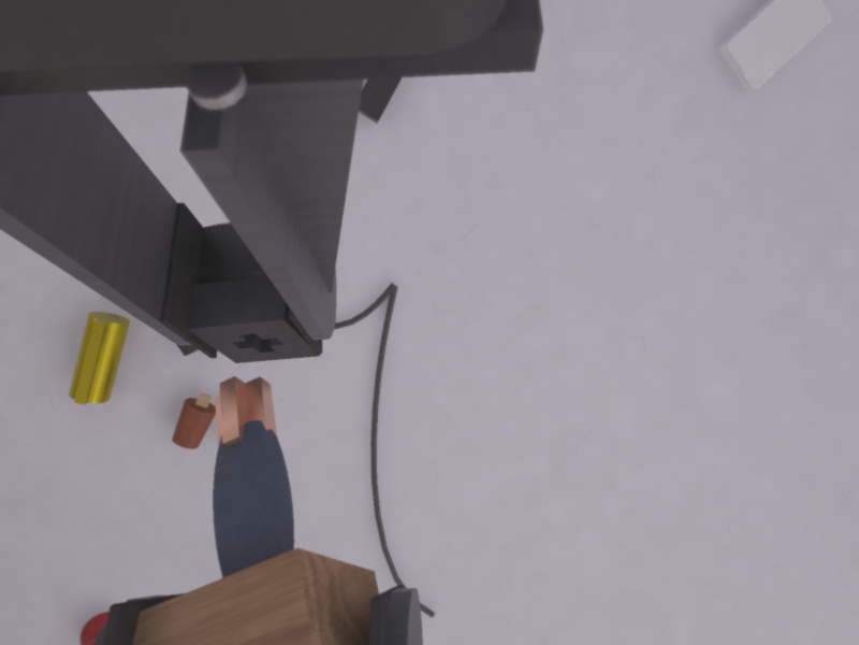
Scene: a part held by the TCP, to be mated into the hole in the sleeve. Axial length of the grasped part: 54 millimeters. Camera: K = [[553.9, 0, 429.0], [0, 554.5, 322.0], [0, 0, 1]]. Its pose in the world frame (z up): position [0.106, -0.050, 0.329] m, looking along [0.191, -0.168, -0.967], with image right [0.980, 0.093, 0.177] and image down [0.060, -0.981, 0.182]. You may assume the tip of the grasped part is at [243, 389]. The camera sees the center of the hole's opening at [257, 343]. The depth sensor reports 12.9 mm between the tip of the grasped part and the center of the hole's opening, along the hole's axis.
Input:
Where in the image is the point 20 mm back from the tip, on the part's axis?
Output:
[252, 501]
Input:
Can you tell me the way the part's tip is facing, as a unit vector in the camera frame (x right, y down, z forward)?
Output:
[-0.27, -0.77, 0.58]
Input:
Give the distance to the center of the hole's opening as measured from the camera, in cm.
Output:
11.5 cm
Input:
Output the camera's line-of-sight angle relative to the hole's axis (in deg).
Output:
69
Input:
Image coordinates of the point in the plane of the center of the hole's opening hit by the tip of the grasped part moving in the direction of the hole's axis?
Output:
[251, 320]
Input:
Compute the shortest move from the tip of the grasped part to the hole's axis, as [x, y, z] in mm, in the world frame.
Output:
[0.3, -6.2, -9.0]
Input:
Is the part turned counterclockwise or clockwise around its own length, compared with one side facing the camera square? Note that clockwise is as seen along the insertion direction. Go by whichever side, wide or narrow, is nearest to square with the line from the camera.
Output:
counterclockwise
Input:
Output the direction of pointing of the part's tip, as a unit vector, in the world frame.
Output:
[-0.20, 0.64, -0.74]
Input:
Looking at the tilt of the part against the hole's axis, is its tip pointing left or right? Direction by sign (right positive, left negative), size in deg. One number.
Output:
-10
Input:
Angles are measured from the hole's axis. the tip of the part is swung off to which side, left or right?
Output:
left
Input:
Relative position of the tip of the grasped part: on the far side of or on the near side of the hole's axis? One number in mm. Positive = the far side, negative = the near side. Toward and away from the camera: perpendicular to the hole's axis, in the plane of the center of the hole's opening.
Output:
-10.9
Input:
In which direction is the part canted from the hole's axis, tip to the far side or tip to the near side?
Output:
far side
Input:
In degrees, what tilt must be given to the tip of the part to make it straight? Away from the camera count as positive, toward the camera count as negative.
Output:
-16°
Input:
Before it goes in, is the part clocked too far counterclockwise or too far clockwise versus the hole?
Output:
counterclockwise
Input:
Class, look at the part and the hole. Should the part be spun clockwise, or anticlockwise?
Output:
clockwise
